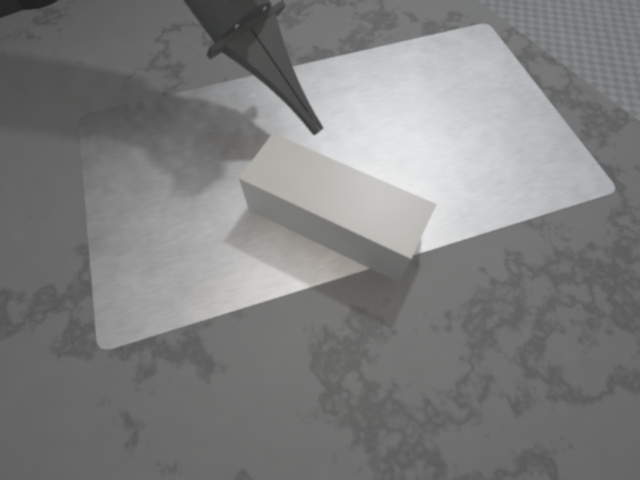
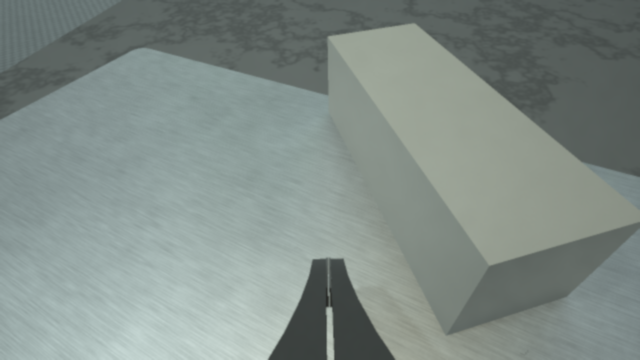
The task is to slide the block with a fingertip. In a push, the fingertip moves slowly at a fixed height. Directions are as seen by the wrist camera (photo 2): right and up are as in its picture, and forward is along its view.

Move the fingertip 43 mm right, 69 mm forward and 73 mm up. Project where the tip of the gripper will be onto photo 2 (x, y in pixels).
(399, 110)

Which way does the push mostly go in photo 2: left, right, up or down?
up

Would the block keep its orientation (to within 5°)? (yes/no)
no
